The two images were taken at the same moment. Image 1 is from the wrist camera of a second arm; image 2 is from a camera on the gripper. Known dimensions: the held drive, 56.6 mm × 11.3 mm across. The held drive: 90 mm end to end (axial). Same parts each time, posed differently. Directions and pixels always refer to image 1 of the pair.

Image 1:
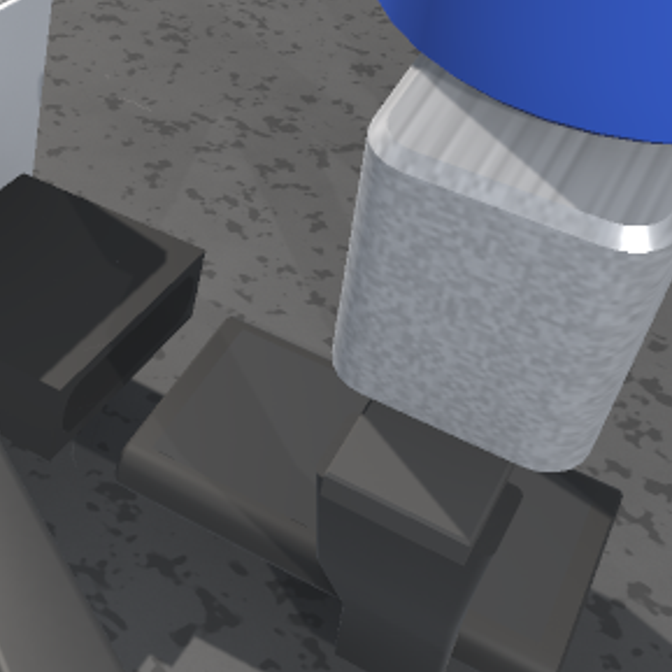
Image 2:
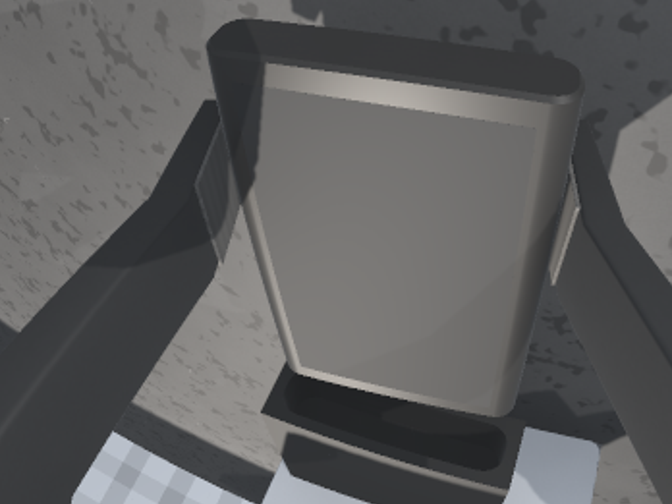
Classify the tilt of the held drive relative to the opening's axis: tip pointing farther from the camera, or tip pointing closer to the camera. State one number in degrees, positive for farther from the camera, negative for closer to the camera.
-3
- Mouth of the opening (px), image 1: [132, 349]

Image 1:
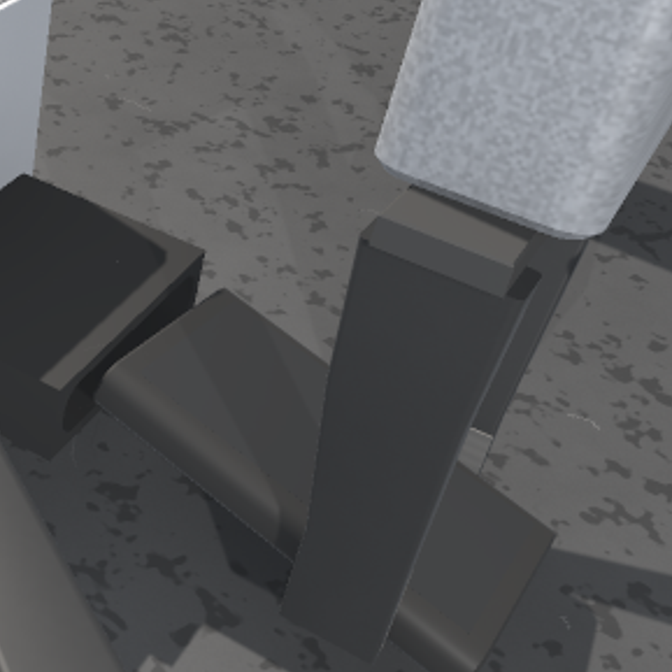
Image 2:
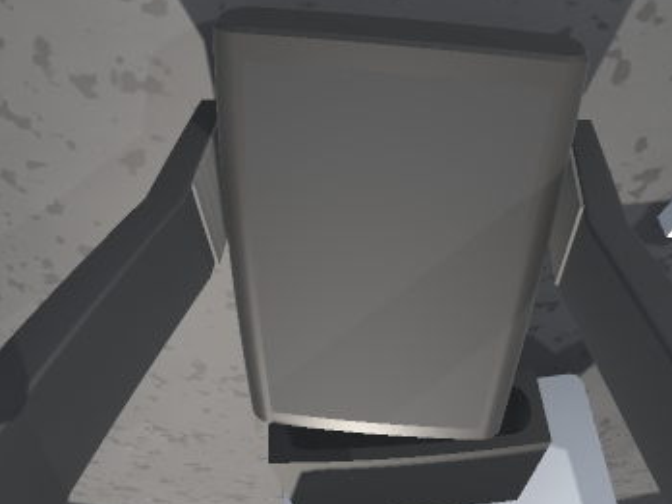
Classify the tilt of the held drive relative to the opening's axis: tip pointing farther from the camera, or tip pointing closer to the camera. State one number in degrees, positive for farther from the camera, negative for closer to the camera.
-5
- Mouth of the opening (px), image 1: [132, 349]

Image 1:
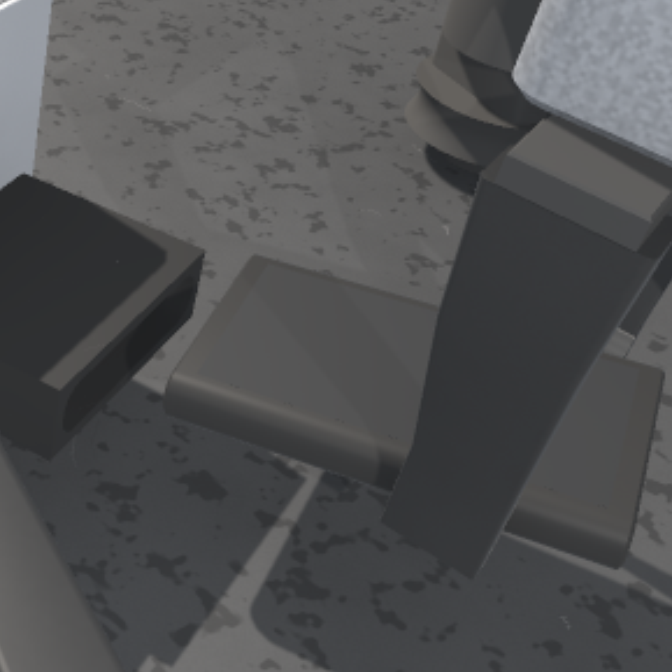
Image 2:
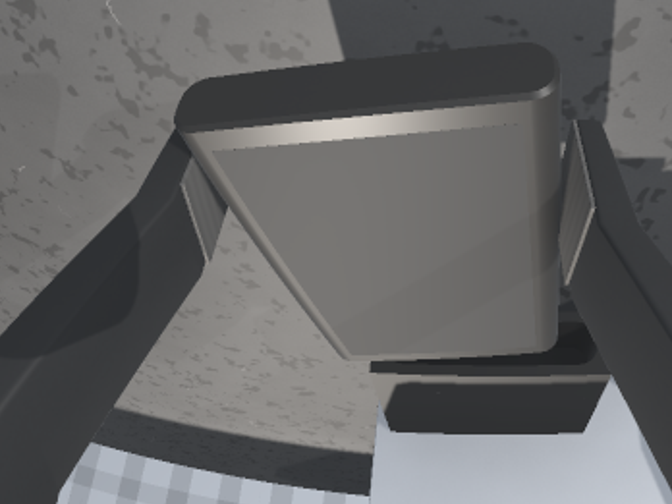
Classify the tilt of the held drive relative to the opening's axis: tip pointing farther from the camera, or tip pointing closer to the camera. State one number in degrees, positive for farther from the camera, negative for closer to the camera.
-2
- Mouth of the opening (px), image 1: [132, 349]

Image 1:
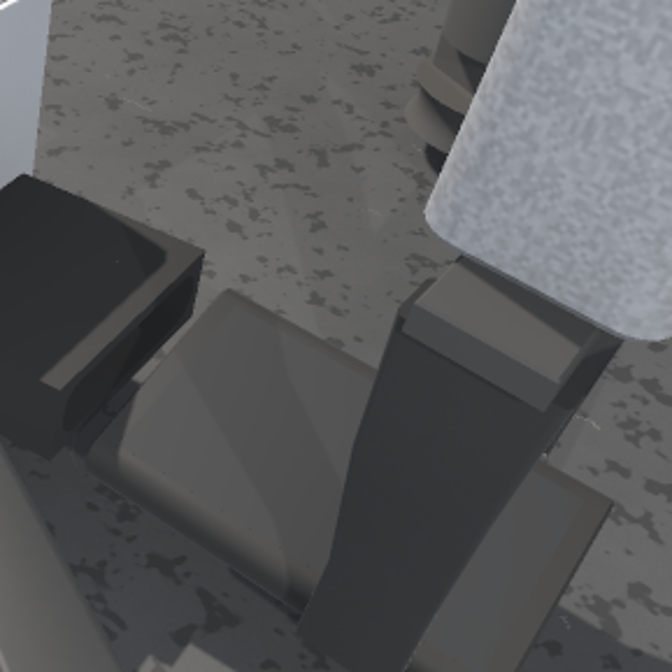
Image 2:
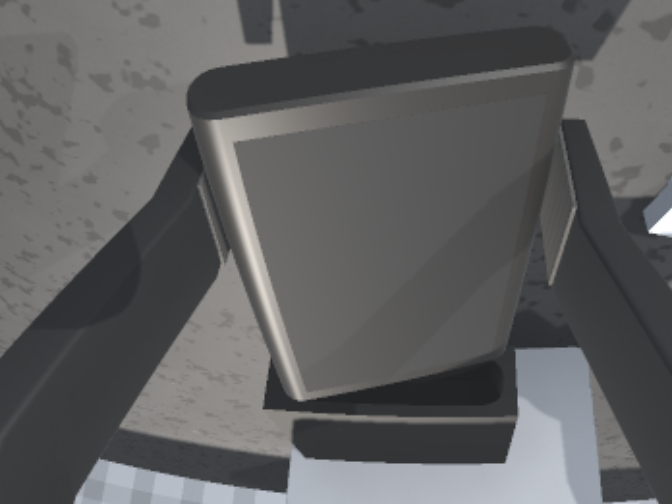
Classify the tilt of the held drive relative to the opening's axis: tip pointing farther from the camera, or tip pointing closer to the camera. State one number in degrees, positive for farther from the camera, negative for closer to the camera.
0
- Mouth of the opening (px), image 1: [132, 349]

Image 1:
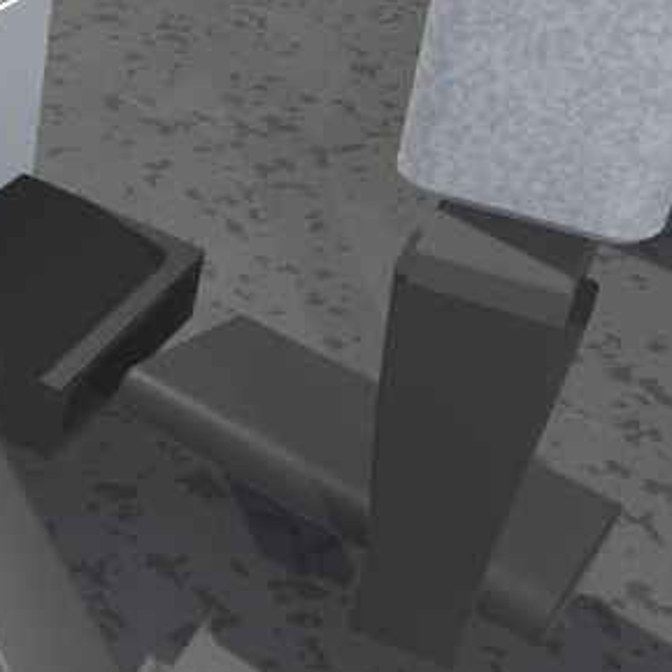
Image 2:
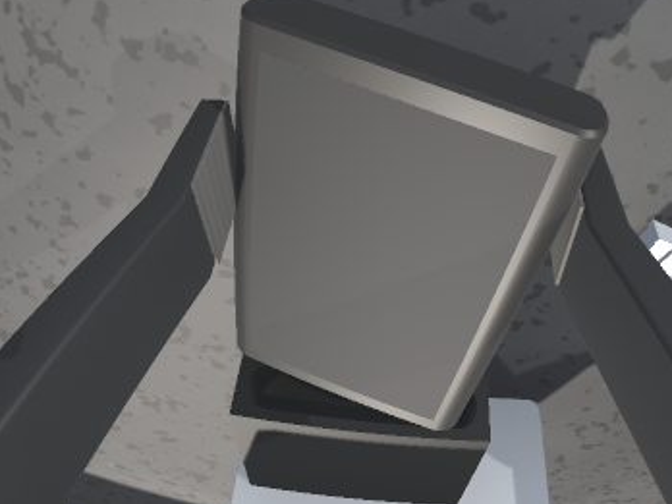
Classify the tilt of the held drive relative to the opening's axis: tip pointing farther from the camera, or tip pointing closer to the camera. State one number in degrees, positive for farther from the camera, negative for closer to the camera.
3
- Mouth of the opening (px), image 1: [132, 349]
